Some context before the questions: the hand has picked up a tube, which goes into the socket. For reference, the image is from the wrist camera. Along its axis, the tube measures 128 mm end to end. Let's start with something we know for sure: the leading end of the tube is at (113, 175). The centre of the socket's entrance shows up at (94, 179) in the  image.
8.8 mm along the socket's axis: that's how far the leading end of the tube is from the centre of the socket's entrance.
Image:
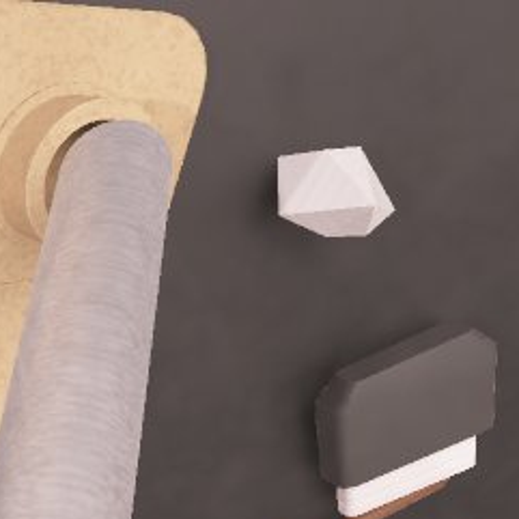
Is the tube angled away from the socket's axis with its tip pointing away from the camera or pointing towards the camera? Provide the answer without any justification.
Away
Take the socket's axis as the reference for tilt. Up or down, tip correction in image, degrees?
Down 28°
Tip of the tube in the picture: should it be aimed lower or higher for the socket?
lower
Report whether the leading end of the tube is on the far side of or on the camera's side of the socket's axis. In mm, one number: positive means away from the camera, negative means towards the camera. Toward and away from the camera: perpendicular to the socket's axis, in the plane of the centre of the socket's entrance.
-1.0
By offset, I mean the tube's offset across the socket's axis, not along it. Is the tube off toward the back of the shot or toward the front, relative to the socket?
Toward the front
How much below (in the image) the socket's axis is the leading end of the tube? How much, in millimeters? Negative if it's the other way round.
-1.3
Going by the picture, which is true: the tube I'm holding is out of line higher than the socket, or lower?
higher
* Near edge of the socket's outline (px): (47, 168)
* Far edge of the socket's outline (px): (140, 190)
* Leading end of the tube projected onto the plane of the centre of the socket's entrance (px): (92, 170)
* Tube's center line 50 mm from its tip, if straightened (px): (290, 216)
